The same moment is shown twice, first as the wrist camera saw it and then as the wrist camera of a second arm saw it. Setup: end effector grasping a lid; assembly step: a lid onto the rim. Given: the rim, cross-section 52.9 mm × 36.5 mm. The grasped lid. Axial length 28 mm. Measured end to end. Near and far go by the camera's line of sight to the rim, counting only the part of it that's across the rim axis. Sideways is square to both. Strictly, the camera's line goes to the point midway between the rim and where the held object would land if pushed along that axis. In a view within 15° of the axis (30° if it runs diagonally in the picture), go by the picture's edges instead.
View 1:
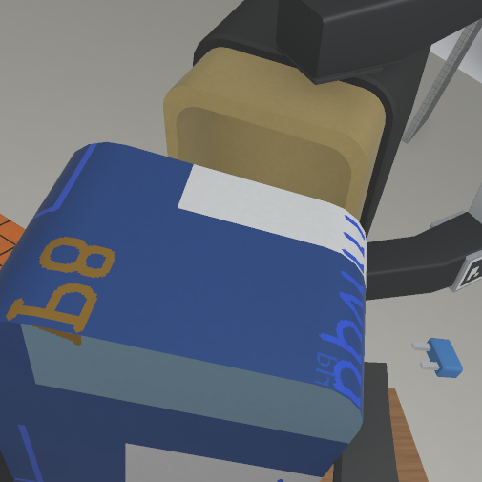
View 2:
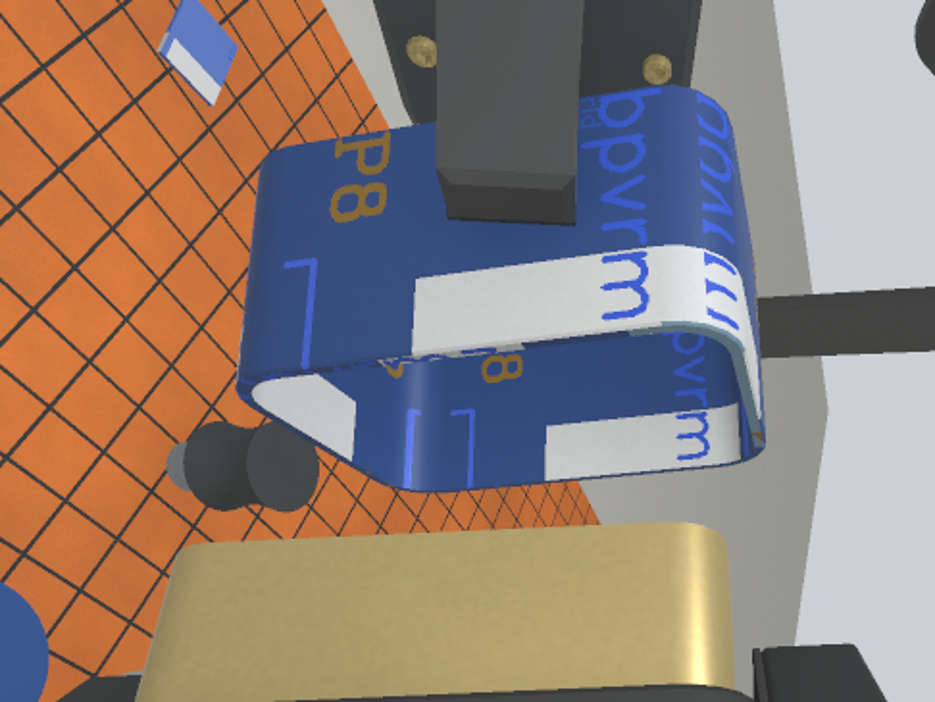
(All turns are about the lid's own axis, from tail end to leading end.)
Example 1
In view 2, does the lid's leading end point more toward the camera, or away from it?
toward

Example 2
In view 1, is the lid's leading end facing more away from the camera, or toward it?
away

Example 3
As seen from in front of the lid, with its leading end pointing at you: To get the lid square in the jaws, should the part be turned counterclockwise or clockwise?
clockwise

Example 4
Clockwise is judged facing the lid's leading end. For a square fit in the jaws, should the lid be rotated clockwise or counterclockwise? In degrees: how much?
clockwise, 16.5°

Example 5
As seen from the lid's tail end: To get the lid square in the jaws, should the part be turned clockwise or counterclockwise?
counterclockwise
